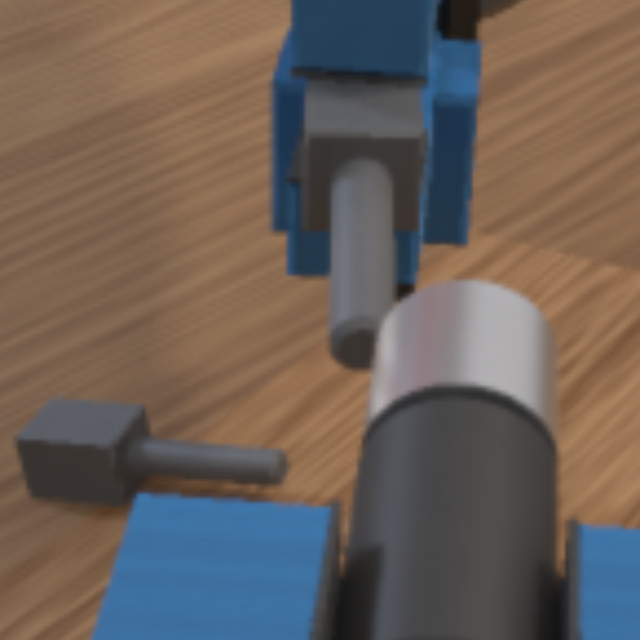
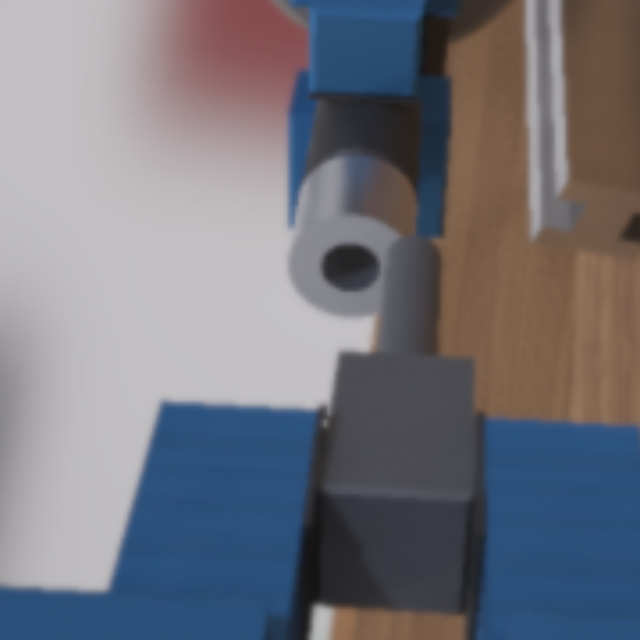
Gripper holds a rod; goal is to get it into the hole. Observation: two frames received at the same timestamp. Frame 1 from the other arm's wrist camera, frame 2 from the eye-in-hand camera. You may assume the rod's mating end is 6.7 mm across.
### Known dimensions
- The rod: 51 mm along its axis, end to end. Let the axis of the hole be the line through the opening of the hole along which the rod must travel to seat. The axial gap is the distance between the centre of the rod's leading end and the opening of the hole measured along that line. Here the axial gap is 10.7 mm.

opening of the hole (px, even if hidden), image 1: (466,356)
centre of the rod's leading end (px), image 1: (362,349)
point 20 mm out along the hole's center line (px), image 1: (475,234)
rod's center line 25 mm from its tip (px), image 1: (362,208)
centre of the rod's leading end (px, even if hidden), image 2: (414,255)
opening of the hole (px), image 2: (350,267)
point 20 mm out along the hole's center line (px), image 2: (338,369)
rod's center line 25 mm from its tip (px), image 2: (405,378)
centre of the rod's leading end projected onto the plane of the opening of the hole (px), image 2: (416,206)
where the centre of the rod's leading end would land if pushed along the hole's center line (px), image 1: (351,420)
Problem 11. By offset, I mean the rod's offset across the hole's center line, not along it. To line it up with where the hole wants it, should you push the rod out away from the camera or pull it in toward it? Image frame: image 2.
Push out
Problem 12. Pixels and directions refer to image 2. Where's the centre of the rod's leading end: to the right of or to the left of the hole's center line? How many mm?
8 mm right
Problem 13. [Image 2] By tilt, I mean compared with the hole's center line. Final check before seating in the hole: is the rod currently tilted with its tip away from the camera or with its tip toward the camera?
It is tilted with its tip 6° away from the camera.
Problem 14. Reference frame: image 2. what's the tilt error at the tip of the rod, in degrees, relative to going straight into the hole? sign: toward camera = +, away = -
-6°
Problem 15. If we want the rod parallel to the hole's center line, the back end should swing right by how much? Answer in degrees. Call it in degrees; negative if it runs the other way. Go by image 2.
1
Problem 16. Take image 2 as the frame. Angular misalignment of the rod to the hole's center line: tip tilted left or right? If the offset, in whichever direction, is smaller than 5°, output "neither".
neither
